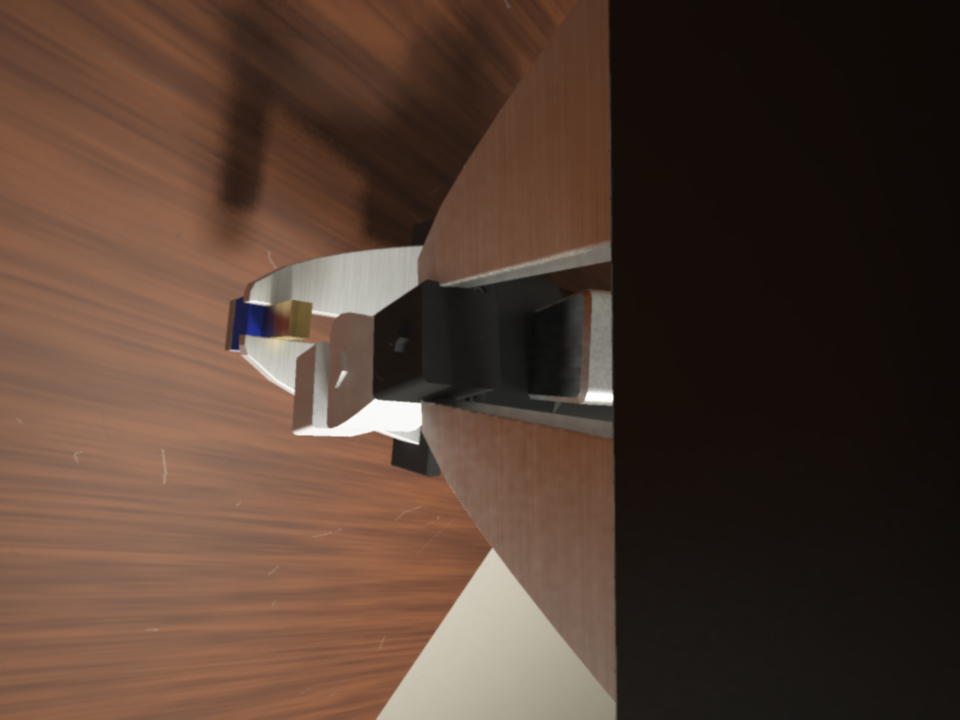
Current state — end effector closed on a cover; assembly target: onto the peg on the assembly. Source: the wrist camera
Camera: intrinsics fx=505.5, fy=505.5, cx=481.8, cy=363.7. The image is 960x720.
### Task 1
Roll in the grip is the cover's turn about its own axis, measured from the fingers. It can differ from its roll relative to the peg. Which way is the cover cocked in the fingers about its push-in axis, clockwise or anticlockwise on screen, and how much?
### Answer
clockwise, 9°
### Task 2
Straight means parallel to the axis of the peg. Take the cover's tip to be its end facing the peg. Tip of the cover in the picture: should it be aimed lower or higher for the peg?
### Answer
higher
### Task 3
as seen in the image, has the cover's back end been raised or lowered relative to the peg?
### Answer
it's been raised.
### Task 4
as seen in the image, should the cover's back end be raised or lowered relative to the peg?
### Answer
it should be lowered.
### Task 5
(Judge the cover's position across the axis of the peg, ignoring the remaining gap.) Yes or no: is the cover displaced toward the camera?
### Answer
No
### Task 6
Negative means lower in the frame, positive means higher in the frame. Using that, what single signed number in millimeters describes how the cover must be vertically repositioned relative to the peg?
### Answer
+18.1 mm
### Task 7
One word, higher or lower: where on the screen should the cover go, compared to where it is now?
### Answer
higher
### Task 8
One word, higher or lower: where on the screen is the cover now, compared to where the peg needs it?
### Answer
lower
